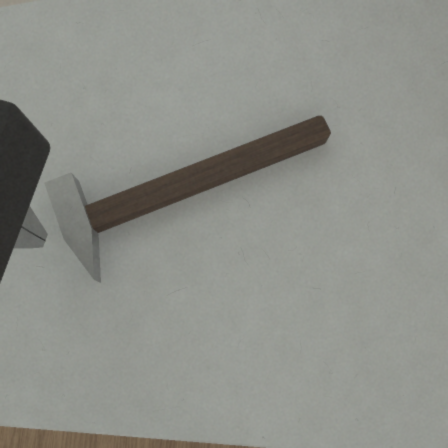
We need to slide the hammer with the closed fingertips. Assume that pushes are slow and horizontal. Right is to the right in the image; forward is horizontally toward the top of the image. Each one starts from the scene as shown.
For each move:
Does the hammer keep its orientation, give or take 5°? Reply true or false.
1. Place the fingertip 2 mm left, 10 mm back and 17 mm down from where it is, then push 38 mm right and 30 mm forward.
true
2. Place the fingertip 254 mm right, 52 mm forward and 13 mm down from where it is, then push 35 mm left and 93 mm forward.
false
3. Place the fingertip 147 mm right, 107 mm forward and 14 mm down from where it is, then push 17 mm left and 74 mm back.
false
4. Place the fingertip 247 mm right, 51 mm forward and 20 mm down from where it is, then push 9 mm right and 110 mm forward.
false
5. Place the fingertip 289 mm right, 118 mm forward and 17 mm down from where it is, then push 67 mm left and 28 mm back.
true
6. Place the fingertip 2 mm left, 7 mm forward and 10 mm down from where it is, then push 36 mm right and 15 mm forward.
true
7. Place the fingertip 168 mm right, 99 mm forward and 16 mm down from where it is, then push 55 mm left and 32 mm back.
true
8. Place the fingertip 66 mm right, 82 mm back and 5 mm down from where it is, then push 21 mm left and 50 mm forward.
true
